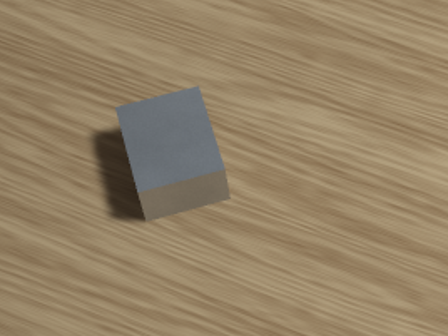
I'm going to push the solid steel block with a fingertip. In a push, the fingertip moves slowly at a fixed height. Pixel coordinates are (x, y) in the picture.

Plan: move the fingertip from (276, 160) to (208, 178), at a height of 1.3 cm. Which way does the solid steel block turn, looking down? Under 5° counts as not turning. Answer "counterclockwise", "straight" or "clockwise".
clockwise
